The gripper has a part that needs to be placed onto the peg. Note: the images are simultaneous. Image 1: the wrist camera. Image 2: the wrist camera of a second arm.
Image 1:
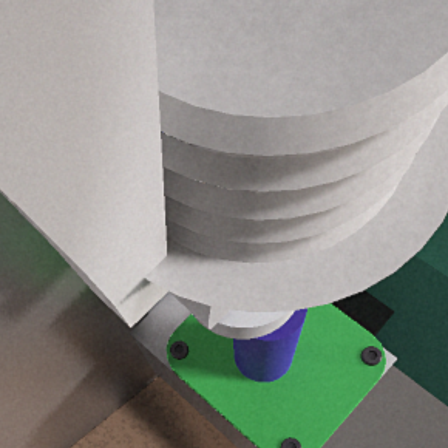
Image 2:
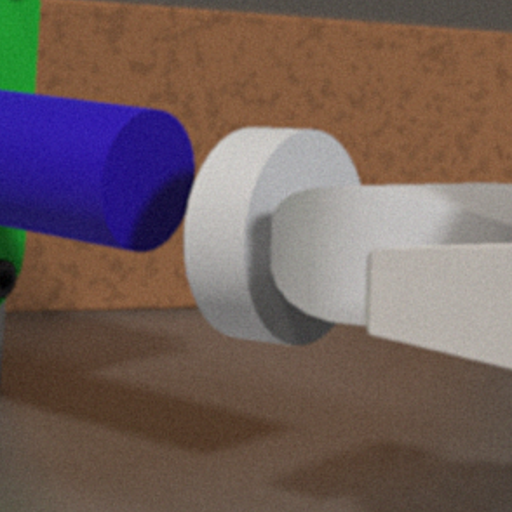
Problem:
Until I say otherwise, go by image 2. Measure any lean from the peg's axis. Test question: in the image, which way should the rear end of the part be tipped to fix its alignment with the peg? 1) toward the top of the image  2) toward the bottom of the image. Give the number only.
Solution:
2
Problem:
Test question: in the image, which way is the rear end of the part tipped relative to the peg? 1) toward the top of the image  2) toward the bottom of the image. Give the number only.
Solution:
1
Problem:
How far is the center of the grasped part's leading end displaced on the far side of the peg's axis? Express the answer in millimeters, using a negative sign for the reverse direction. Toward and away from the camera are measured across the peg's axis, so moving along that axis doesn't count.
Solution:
4.3
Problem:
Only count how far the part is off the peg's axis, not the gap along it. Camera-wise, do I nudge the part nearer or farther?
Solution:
nearer
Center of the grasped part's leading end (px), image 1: [241, 282]
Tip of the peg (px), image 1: [268, 304]
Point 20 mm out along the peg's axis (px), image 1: [273, 263]
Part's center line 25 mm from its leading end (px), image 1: [248, 222]
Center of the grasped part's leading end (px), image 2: [247, 232]
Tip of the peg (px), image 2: [149, 181]
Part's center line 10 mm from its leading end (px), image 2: [323, 239]
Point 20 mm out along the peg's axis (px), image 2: [295, 204]
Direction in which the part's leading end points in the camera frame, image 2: [-0.81, -0.05, 0.59]
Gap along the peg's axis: 11.5 mm
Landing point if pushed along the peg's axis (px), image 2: [167, 218]
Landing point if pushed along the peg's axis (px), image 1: [241, 304]
